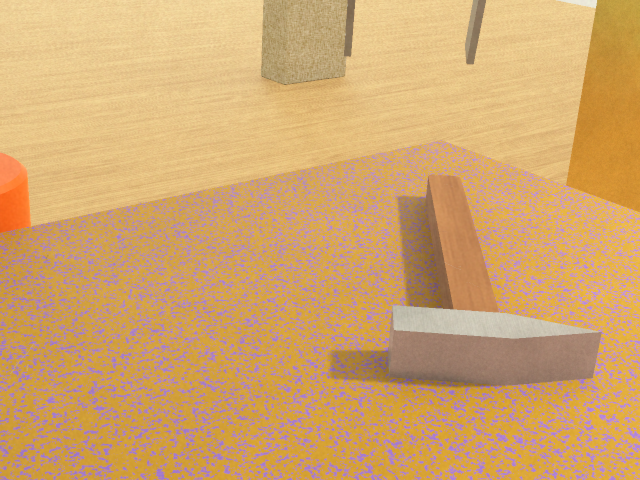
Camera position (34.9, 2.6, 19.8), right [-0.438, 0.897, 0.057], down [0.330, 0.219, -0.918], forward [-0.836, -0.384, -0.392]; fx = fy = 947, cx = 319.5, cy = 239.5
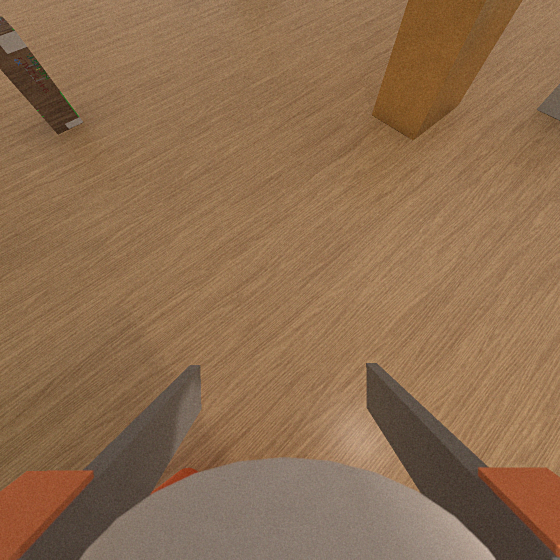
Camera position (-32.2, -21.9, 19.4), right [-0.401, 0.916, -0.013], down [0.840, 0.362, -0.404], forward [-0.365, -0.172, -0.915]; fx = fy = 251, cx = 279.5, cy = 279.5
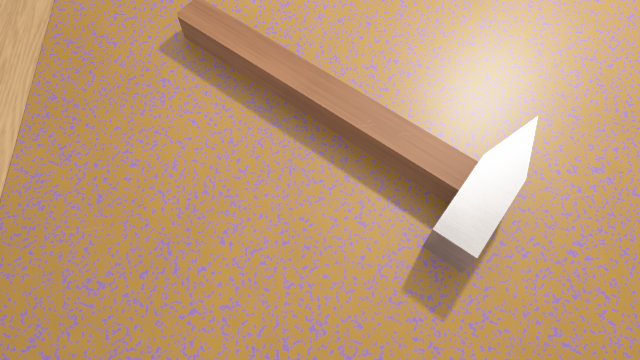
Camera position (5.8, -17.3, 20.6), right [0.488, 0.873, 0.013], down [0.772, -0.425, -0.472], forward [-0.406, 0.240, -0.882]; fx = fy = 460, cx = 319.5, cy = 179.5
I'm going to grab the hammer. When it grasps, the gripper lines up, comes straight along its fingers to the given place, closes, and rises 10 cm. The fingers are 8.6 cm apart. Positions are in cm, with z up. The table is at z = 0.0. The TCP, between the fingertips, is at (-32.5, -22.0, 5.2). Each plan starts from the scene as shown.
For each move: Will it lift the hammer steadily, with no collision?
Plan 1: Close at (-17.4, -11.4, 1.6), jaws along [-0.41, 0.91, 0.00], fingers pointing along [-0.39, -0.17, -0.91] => No.
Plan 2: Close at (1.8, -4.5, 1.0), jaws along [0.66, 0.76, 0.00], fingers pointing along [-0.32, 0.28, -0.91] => No.
